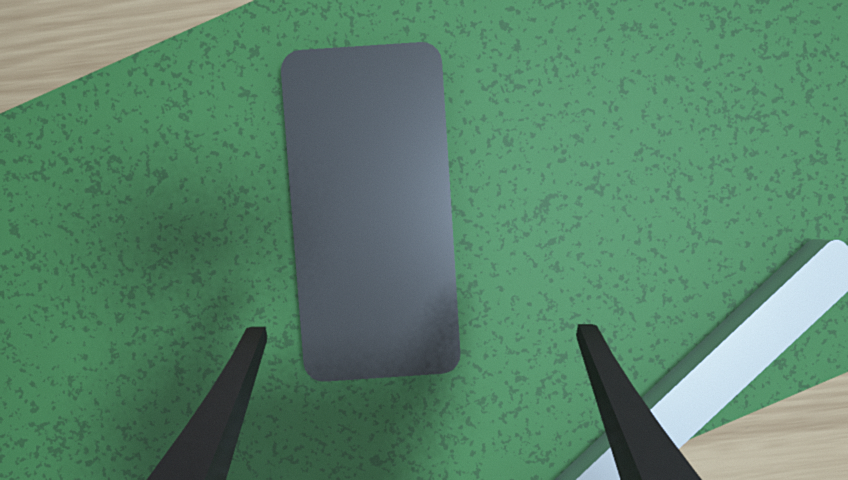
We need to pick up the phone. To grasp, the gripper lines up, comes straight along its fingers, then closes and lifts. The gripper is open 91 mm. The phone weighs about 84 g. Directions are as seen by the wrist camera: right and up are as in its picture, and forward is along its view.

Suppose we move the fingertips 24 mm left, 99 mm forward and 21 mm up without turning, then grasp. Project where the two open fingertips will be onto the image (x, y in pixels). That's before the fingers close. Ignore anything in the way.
(275, 253) and (468, 251)

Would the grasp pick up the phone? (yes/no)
yes
